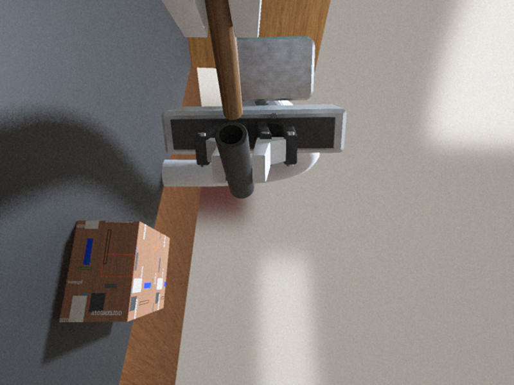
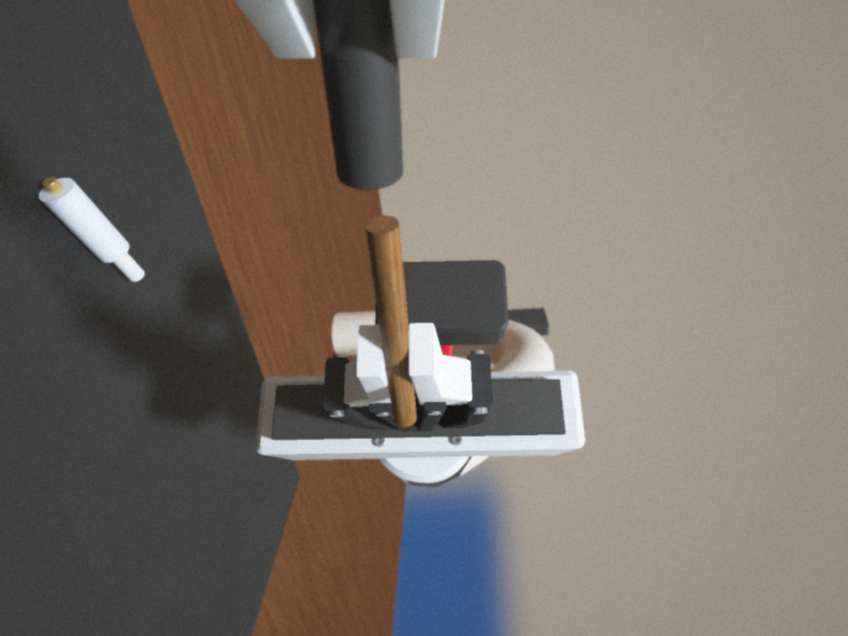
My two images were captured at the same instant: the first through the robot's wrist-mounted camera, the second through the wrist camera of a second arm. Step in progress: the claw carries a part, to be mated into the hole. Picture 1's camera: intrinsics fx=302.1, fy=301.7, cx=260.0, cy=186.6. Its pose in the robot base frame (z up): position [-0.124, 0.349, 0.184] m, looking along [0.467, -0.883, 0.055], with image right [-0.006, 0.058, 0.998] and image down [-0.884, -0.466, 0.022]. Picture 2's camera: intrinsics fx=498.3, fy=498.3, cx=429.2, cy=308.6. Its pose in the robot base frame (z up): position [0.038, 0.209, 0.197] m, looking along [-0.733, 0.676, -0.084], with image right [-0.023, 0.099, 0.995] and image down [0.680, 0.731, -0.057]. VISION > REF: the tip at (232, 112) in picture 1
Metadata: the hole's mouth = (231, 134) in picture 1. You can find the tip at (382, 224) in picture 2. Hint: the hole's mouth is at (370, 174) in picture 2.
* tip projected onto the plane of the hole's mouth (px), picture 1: (236, 129)
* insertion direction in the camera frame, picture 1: [0.04, 0.47, 0.88]
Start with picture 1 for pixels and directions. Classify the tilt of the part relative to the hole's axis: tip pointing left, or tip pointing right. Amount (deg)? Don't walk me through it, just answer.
left, 2.1°
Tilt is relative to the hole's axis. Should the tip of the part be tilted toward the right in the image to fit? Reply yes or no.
yes
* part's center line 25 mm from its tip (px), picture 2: (392, 313)
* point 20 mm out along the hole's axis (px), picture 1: (223, 96)
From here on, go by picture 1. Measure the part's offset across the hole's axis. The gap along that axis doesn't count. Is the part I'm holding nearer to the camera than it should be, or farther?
It's farther than it should be.
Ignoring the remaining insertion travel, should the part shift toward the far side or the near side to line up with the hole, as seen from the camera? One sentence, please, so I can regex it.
It should shift toward the near side.
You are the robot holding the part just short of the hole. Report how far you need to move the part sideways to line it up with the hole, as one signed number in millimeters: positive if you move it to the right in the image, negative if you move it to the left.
-2.2 mm
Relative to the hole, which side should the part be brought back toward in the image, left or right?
Left
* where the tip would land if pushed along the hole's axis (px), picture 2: (378, 180)
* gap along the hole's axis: 10.0 mm
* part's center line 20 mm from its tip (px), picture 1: (227, 66)
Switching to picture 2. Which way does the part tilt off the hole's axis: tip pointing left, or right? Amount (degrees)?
left, 2.0°
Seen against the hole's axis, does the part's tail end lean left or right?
right
